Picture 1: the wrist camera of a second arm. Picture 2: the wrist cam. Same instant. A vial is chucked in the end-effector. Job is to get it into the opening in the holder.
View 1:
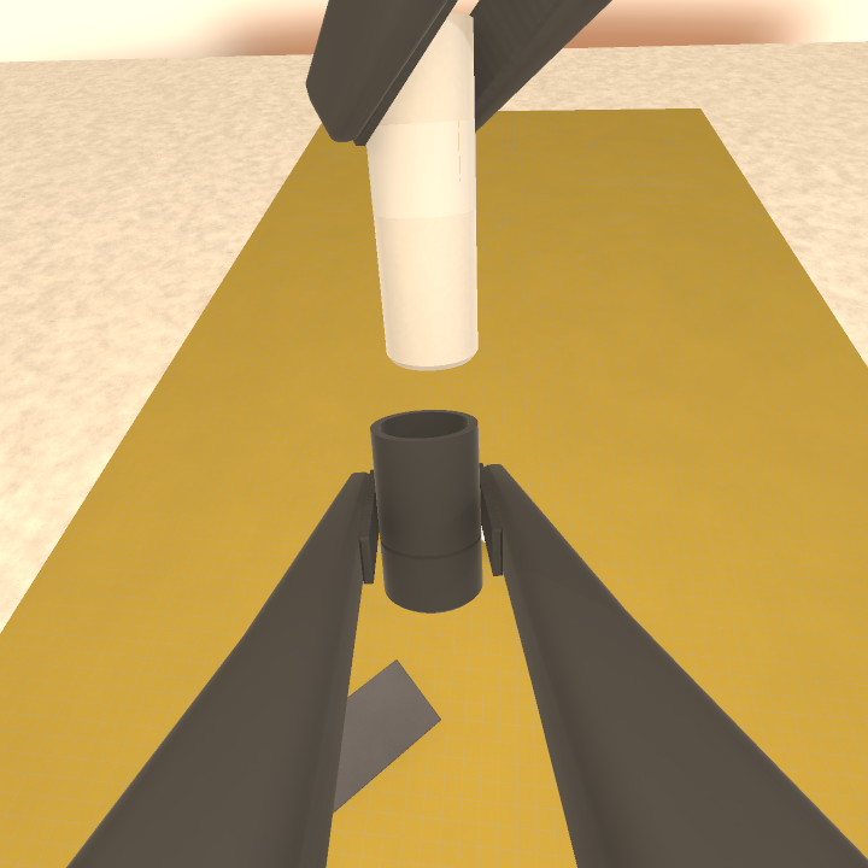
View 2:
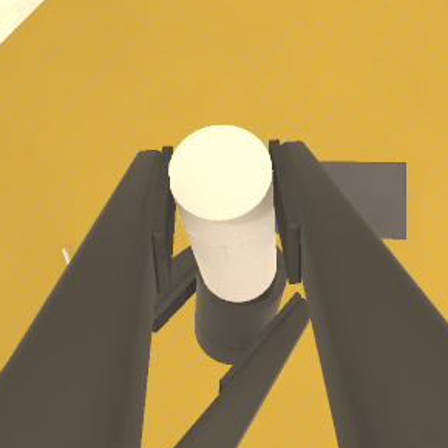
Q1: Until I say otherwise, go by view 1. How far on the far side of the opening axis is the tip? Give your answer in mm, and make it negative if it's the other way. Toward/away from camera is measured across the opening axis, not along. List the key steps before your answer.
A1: View 1: tip at (432, 355), opening at (424, 424)
View 2: tip at (238, 265), opening at (242, 269)
Let g be the gap along the axis, d the offset away from view 1's camera, and s the offset to the right in view 1
s ≈ 2.0 mm
In view 1 it looks 10.9 mm out along the axis: 0.96 g + 0.29 d = 10.9
In view 2 it looks 0.7 mm out along the axis: 0.43 g + 0.77 d - 0.48 s = 0.7
Solving: g = 12.9 mm, d = -5.0 mm
So: -5.0

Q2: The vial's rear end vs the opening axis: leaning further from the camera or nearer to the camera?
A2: Nearer
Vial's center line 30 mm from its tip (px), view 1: (420, 143)
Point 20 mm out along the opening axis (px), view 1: (417, 306)
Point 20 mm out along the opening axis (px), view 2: (250, 223)
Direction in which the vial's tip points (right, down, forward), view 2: [0.05, 0.50, 0.87]
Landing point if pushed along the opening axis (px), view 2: (234, 292)
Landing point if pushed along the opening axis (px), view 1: (436, 432)

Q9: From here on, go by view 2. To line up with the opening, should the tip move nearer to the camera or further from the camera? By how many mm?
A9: Further, 5.3 mm
